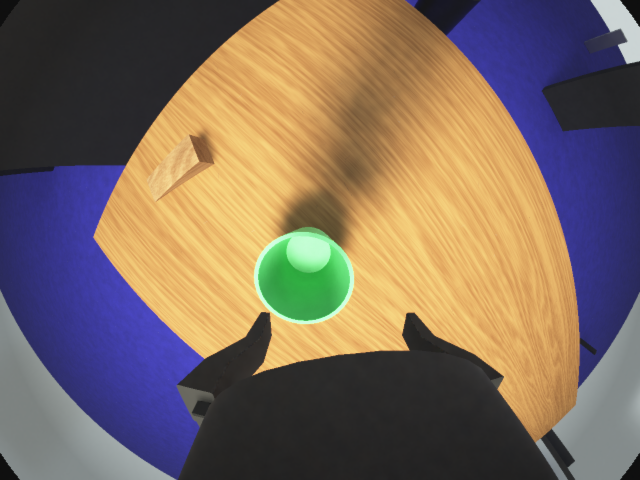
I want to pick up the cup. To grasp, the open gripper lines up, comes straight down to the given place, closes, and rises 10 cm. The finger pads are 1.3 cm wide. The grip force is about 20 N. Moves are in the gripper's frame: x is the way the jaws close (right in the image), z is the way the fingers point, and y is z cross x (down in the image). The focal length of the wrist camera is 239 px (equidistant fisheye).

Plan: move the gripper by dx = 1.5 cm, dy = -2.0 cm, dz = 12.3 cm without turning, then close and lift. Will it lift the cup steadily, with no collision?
No
